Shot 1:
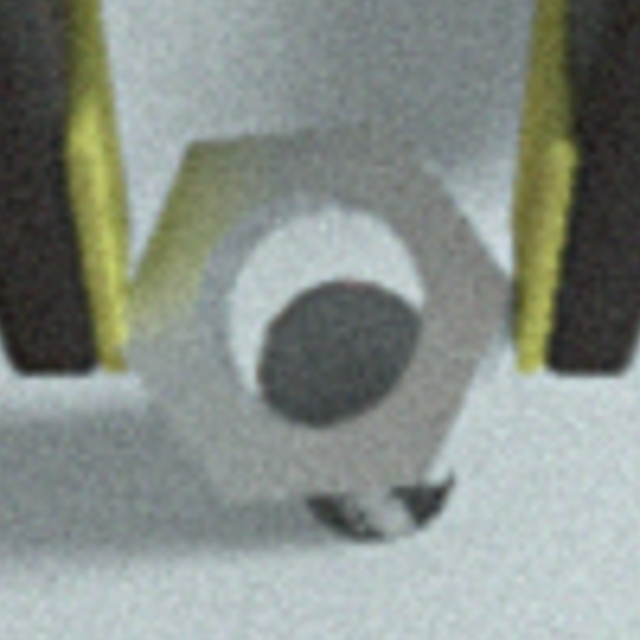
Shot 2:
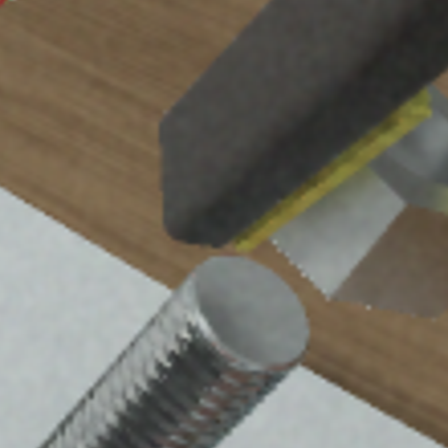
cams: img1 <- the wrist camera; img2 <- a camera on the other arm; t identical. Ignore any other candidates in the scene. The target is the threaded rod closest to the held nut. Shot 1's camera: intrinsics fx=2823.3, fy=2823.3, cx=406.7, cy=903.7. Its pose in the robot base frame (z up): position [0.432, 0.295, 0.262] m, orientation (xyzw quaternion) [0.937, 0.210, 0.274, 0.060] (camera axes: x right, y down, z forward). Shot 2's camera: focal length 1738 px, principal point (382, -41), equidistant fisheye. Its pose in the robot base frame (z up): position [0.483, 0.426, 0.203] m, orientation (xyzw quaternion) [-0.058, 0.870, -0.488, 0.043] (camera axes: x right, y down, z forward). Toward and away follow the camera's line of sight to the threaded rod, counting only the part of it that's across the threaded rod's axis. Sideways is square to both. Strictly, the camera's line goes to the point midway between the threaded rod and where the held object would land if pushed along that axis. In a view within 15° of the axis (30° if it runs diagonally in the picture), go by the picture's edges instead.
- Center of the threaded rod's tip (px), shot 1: (348, 370)
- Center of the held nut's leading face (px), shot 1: (334, 322)
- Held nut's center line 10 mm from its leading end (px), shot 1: (309, 313)
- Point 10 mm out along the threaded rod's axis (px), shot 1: (339, 334)
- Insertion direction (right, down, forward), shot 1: [0.04, 0.02, 1.00]
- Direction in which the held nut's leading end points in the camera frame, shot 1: [0.11, -0.15, 0.98]
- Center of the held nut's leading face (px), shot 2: (336, 222)
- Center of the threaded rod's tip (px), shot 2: (252, 309)
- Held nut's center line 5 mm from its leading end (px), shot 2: (372, 177)
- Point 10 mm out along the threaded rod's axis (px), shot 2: (316, 240)
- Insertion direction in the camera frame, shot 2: [-0.55, 0.67, 0.50]
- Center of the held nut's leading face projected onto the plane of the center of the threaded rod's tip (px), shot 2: (254, 311)
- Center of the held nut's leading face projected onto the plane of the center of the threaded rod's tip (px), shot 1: (347, 368)
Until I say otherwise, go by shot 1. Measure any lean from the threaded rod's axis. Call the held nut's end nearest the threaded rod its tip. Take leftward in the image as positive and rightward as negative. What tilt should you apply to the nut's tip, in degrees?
4.4°
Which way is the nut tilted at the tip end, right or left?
Right
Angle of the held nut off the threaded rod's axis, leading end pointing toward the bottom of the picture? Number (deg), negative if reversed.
-9.9
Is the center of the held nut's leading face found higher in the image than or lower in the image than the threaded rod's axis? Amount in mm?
Higher, 0.1 mm
